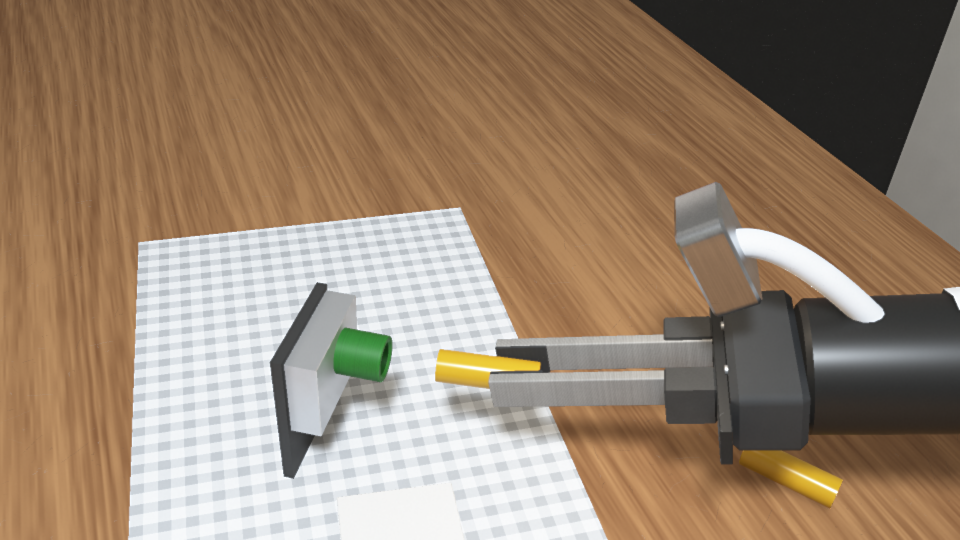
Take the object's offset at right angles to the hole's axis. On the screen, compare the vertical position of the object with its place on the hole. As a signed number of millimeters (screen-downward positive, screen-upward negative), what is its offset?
-2.0 mm
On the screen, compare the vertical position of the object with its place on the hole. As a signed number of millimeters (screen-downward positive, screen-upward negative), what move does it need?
+2.0 mm
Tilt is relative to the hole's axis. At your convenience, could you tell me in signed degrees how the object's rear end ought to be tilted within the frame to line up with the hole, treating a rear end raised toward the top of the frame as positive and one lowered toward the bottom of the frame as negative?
-3°
